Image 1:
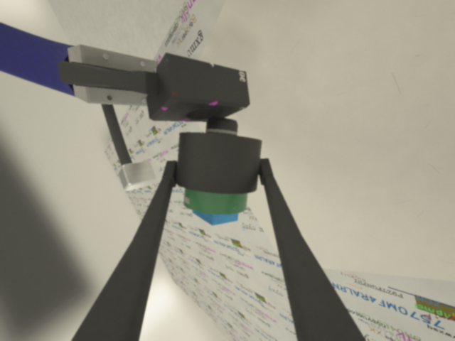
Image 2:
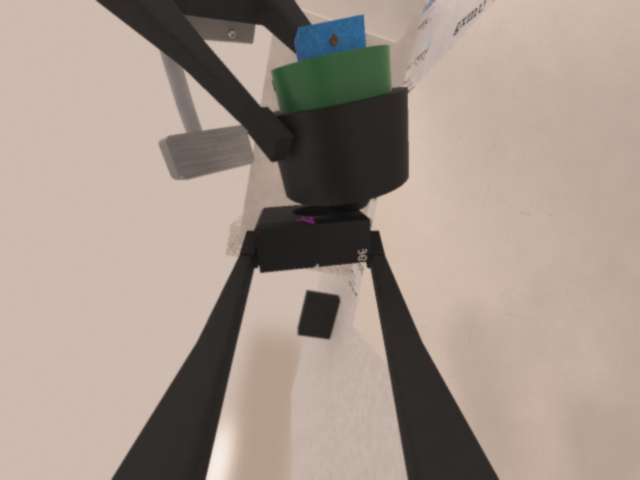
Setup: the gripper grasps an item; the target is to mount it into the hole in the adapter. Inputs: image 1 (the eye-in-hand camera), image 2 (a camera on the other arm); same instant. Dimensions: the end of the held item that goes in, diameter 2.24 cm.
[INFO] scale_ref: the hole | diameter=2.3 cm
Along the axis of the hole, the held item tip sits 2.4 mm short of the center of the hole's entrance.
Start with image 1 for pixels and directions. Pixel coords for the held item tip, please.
(222, 120)
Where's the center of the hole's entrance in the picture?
(204, 114)
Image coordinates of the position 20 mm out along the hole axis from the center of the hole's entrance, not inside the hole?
(209, 145)
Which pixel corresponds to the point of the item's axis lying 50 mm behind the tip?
(216, 190)
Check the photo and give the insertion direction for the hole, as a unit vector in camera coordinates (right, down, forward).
[-0.13, -0.99, -0.04]
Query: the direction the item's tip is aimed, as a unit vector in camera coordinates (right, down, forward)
[0.09, -0.99, -0.09]
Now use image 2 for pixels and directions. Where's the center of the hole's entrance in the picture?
(316, 210)
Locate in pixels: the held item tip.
(348, 204)
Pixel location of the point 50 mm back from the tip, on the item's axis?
(332, 89)
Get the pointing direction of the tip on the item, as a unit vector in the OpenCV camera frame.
[0.18, 0.85, 0.49]
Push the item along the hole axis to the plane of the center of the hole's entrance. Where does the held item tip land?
(348, 208)
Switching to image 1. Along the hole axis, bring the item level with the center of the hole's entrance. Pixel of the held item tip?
(222, 116)
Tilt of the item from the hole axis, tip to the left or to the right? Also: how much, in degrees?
right, 13°
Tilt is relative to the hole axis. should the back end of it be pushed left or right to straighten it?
right
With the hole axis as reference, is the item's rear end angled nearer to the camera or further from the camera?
further
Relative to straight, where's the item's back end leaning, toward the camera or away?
It's leaning away from the camera.
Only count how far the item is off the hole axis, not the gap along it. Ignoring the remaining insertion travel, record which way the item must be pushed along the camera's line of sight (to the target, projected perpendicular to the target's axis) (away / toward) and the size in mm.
Toward, 11.4 mm
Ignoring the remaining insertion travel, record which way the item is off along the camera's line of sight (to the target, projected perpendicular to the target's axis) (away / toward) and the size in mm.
Away, 11.4 mm
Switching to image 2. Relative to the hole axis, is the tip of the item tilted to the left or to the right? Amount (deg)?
right, 7°
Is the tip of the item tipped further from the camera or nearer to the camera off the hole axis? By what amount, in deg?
further, 12°
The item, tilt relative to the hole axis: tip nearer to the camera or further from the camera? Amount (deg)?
further, 12°
